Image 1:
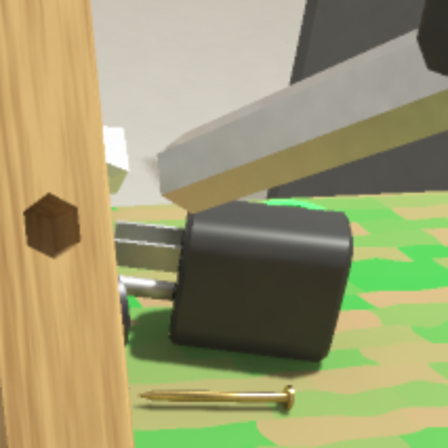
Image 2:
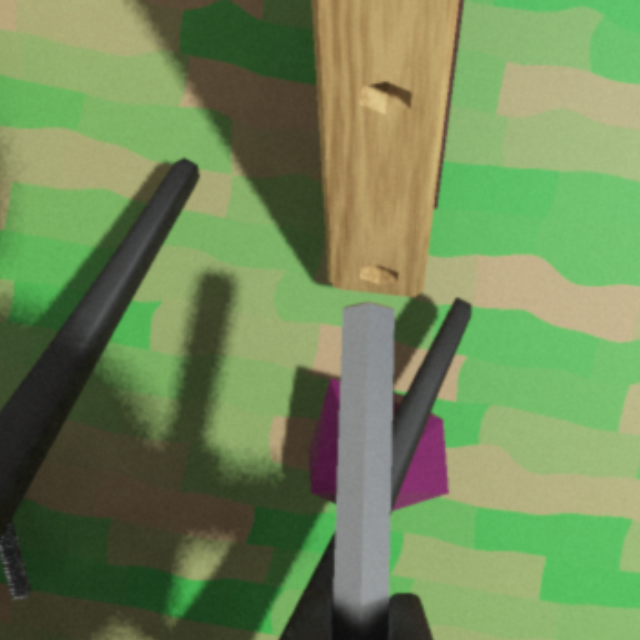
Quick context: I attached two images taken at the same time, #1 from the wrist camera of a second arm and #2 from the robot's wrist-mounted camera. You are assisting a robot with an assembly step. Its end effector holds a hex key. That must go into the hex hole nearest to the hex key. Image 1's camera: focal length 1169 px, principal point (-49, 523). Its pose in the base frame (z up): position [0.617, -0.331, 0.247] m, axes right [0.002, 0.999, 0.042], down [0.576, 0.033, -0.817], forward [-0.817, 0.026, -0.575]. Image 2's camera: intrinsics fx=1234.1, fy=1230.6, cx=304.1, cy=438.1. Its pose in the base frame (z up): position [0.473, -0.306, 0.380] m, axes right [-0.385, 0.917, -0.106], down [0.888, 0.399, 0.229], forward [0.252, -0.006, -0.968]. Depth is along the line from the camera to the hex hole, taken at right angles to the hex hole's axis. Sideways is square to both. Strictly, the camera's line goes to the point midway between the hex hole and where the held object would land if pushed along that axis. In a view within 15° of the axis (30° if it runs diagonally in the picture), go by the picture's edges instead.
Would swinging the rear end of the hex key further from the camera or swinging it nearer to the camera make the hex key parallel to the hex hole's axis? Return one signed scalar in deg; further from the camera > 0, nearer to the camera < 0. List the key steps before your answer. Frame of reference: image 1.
If it were straight, the hex key would be seen about 30° from end-on
It's seen about 35° from end-on
Its rear end leans 35 - 30 = 5° further from the camera, so its tip points nearer to the camera
Answer: -5

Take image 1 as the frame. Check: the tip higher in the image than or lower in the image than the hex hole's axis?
Lower

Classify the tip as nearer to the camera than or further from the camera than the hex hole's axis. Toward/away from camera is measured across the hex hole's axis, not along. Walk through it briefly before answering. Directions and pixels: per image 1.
Image 1: tip at (185, 174), hex hole at (52, 226)
Image 2: tip at (368, 311), hex hole at (385, 98)
Let g be the gap along the axis, d the offset away from image 1's camera, and s the offset downward in image 1
s ≈ 1.1 mm
In image 1 it looks 14.5 mm out along the axis: 0.39 g + 0.92 d - 0.01 s = 14.5
In image 2 it looks 28.7 mm out along the axis: 0.85 g - 0.2 d + 0.49 s = 28.7
Solving: g = 33.5 mm, d = 1.6 mm
Answer: Further

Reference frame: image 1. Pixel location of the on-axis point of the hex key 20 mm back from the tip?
(313, 125)

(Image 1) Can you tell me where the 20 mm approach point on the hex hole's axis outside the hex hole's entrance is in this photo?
(115, 196)

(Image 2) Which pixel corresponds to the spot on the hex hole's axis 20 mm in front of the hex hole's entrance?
(368, 220)

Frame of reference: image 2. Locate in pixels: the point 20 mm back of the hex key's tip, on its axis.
(364, 448)

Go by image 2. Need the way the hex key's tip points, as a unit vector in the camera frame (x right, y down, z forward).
[0.04, -0.96, 0.28]

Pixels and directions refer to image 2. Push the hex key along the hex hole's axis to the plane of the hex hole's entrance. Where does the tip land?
(396, 101)

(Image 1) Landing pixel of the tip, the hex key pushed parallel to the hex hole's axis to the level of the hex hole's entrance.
(64, 230)
